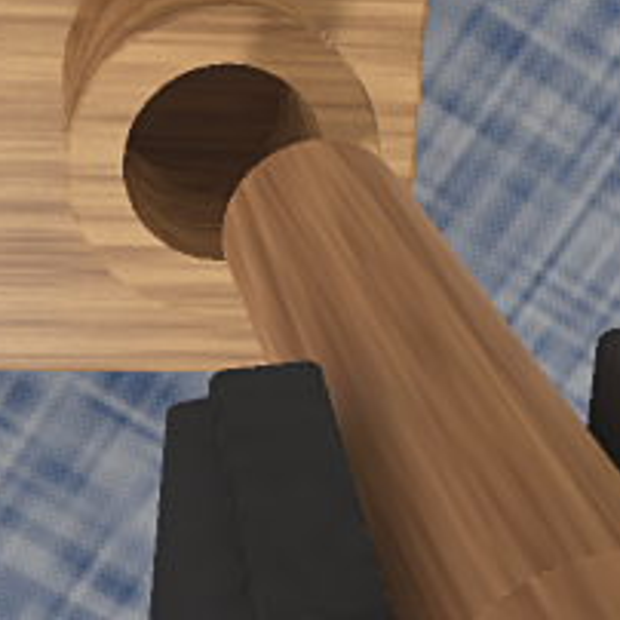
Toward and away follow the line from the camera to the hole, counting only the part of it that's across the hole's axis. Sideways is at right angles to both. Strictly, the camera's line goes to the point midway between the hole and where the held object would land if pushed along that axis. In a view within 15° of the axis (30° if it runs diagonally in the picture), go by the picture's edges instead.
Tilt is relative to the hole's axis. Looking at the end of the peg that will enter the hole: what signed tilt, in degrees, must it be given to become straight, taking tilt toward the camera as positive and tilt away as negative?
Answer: -7°

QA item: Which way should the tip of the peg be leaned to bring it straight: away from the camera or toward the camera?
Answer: The tip should be leaned 7° away from the camera.

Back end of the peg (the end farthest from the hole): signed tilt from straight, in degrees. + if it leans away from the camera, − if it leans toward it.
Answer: 7°

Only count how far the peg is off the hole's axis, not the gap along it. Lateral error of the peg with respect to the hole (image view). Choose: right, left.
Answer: Right

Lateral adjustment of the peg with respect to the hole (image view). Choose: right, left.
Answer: Left

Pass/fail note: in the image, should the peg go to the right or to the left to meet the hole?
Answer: To the left

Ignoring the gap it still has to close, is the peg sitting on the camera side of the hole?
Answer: No

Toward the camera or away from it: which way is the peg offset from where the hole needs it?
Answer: Away
